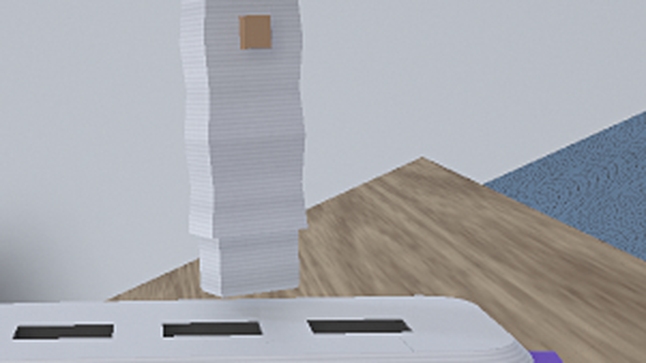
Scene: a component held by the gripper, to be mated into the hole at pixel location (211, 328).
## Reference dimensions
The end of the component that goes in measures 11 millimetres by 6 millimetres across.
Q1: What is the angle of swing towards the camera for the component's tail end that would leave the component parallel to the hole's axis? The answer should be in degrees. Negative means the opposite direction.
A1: 2
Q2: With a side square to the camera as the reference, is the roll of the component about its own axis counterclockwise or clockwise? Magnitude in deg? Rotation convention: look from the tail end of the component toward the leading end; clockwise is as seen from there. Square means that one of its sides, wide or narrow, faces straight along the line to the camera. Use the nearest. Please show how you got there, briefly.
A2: Across its leading end, its midline runs from (213, 294) to (286, 284)
Square to the camera, that would run from (209, 291) to (291, 287)
So it's rolled about 27° counterclockwise
So: 27° counterclockwise
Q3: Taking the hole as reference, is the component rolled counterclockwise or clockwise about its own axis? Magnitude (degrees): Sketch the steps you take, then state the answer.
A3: Across its leading end, its midline runs from (213, 294) to (286, 284)
Matched to the hole, that would run from (209, 291) to (291, 287)
So it's rolled about 23° counterclockwise
So: 23° counterclockwise
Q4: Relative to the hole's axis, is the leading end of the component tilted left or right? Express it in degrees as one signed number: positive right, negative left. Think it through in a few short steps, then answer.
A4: Leading end at (250, 289)
30 mm back along its center line: (241, 47)
If it were straight, that would be at (250, 46)
The difference has a component of 9.1 px left
At about 8.25 px/mm, that's 9.1 / 8.25 = 1.1 mm
Its tail end leans asin(1.1 / 30) = 2° that way, so its leading end points right
So: 2
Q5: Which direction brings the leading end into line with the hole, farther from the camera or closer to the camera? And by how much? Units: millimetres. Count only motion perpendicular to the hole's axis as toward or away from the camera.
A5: 11.1 mm closer
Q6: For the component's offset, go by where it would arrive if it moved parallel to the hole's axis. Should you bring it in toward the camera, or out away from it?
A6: In toward the camera
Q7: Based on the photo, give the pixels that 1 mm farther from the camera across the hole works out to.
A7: 2.1
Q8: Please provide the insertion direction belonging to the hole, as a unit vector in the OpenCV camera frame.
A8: [0.01, 0.97, 0.25]
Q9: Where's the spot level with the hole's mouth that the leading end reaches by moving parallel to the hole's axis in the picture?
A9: (250, 307)
